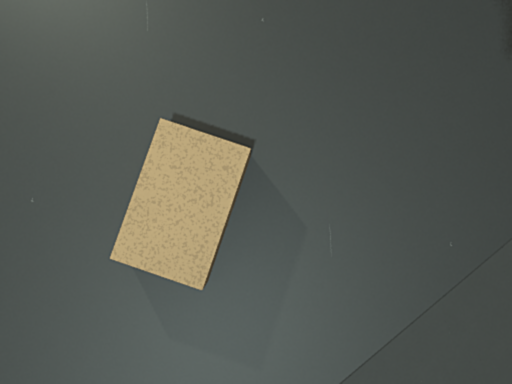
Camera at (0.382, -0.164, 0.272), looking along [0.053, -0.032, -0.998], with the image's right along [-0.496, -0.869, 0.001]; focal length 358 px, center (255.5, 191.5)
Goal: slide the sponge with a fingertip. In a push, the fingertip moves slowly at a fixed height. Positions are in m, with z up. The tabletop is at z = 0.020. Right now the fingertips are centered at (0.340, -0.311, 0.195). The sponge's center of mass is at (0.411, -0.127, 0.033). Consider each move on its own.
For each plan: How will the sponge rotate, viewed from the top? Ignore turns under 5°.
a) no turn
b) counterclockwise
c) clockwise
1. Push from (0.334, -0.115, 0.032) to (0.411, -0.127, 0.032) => c
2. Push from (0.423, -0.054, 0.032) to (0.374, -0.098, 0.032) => b
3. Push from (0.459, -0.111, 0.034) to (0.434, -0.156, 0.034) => c
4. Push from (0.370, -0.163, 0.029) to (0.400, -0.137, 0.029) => a
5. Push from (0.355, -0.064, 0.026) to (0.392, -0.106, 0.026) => a
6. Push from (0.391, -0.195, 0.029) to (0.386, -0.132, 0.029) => c
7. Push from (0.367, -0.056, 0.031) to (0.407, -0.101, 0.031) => c
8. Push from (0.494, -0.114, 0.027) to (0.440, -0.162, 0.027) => c
